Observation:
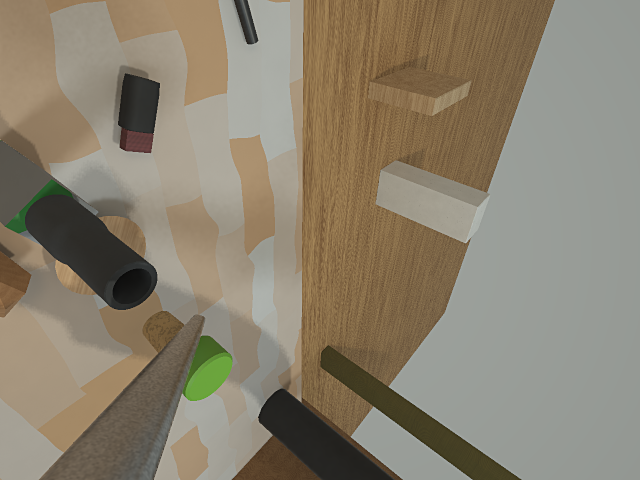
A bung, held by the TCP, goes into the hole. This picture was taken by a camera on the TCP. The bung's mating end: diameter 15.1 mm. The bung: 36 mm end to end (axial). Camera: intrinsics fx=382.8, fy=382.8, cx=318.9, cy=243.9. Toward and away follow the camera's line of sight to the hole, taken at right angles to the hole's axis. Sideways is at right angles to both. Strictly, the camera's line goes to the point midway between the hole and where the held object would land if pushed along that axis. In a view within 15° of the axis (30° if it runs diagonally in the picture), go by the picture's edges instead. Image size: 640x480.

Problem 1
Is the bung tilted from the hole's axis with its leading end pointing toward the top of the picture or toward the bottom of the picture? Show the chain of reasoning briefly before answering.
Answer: Leading end at [157, 324]
30 mm back along its center line: [201, 368]
If it were straight, that would be at [202, 365]
The difference has a component of 2.6 px toward the bottom of the picture
At about 2.9 px/mm, that's 2.6 / 2.9 = 0.9 mm
Its tail end leans asin(0.9 / 30) = 2° that way, so its leading end points toward the top of the picture
=> Up
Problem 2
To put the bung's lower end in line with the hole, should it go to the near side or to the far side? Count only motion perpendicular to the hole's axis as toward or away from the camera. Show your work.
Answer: Leading end at [157, 324], hole at [132, 286]
Gap along the axis ≈ 9.2 mm
Pushed straight in, it lands at [145, 313]
Its miss has a component of 28.1 px to the far side
Scale that way ≈ 1.75 px/mm
Offset = 28.1 / 1.75 = 16.1 mm
=> Near side
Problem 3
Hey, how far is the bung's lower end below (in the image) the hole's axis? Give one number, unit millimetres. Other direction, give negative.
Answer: 4.4
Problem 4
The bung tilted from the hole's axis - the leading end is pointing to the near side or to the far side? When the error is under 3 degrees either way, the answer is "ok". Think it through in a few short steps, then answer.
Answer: If it were straight, the bung would be seen about 49° from end-on
It's seen about 51° from end-on
Its tail end leans 51 - 49 = 2° to the far side, so its leading end points to the near side
=> ok
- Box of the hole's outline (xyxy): [112, 268, 151, 304]
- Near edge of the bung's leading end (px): [149, 317]
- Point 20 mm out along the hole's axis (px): [161, 311]
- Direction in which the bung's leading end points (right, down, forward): [-0.76, -0.46, 0.47]
